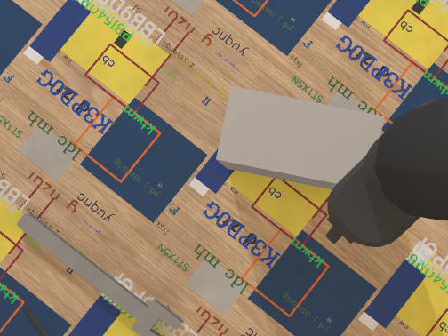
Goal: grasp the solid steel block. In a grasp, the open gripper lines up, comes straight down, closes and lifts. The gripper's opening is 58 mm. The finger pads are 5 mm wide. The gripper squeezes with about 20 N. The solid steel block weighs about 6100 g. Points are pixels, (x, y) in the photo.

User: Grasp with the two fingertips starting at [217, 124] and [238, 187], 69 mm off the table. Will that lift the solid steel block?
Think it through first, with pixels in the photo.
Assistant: Way in: clear.
The fingers overlap it by 23 mm from their tips.
They meet a corner or a slope.
That's too steep for friction to hold.
Answer: No.
